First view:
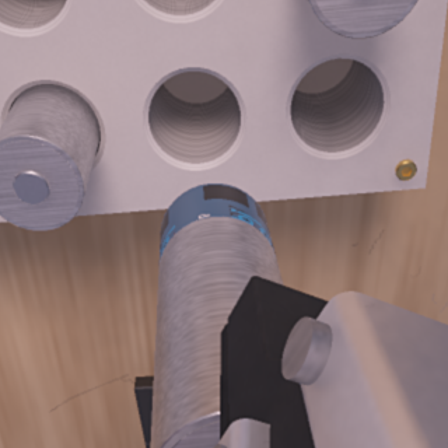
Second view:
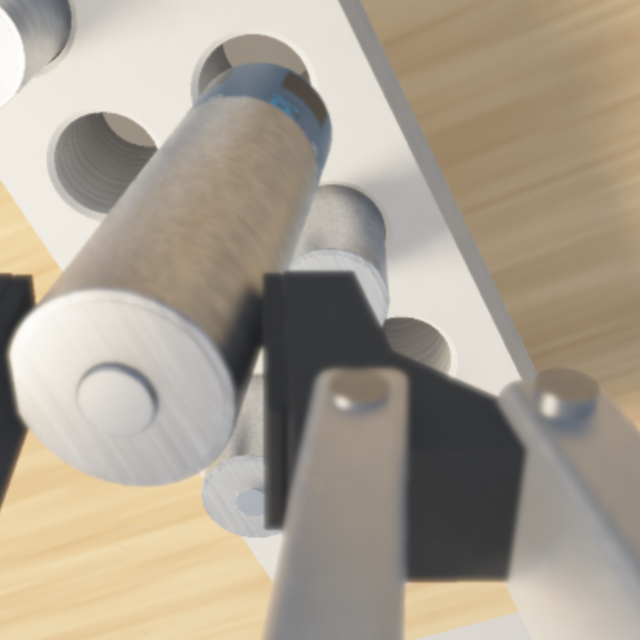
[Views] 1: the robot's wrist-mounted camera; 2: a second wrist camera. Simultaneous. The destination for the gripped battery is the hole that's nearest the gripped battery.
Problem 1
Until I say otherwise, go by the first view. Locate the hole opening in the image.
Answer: (194, 121)
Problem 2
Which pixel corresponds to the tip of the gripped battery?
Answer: (214, 234)
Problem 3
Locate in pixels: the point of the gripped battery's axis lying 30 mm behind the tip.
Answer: (222, 310)
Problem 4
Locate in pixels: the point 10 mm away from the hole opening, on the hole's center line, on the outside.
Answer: (194, 138)
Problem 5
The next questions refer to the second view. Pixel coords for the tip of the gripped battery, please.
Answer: (262, 131)
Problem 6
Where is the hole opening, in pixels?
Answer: (254, 93)
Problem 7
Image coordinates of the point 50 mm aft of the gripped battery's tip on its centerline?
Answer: (177, 288)
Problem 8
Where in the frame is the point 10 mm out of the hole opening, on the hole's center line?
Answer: (249, 109)
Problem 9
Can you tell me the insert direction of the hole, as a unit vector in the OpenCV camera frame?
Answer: [0.08, -0.46, 0.88]
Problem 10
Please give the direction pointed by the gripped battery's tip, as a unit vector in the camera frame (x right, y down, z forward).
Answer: [0.18, -0.47, 0.87]
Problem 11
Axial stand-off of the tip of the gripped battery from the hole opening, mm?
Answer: 40.6 mm
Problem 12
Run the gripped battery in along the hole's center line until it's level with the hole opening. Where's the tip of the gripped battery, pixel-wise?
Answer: (279, 60)
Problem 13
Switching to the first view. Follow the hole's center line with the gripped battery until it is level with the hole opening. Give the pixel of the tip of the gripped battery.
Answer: (212, 149)
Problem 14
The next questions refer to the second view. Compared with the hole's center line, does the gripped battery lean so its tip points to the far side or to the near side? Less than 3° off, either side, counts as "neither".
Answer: neither
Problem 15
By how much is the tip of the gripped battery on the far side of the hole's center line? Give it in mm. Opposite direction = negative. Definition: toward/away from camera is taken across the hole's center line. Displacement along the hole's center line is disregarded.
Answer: -7.3
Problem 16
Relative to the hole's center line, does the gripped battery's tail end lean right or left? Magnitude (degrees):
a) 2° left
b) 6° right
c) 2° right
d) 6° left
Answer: d
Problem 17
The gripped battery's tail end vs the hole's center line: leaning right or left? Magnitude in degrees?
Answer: Left, 6°
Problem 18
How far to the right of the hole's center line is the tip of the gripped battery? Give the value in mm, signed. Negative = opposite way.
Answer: +3.0
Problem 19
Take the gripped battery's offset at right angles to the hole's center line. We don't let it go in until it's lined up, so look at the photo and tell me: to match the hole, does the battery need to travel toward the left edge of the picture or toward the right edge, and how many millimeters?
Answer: Toward the left edge, 3.0 mm
